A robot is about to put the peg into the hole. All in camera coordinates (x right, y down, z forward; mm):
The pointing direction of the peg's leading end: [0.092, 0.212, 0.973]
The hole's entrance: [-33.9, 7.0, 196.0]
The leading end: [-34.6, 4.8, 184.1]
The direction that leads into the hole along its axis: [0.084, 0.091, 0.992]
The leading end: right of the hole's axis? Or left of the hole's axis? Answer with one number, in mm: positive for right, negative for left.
0
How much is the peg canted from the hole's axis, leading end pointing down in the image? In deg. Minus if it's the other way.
+7.0
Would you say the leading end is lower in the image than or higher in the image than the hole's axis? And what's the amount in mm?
1 mm higher
